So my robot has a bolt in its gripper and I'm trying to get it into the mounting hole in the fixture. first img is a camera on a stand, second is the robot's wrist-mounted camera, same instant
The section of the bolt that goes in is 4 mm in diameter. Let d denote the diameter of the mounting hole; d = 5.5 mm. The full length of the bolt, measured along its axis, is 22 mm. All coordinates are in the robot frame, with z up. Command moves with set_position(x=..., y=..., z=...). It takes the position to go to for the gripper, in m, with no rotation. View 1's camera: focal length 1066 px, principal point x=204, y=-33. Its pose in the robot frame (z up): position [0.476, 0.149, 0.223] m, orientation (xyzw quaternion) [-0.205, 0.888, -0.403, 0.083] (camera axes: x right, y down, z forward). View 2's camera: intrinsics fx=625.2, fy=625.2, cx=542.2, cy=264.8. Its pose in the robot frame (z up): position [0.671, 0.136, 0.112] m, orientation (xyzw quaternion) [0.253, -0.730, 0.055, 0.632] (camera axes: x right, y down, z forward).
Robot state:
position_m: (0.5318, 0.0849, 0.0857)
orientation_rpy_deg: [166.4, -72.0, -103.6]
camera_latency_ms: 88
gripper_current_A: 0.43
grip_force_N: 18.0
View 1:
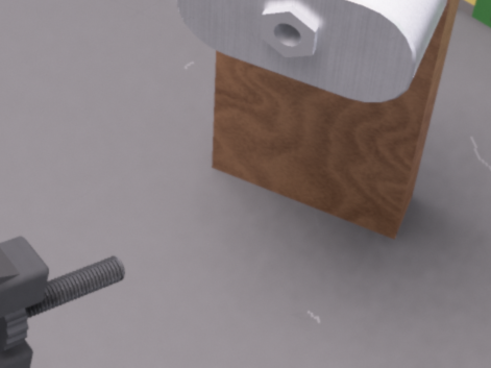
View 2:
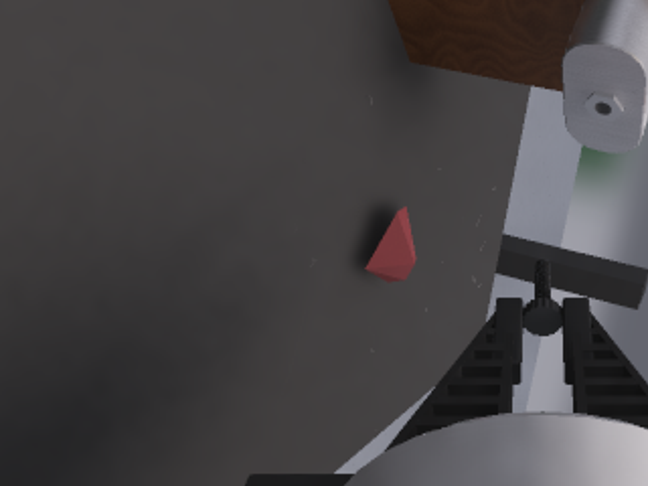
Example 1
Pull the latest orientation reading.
[166.4, -72.0, -103.6]
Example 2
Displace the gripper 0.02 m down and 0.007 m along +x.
set_position(x=0.5388, y=0.0849, z=0.0657)
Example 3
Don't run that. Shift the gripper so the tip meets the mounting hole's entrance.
set_position(x=0.5273, y=0.0276, z=0.0866)
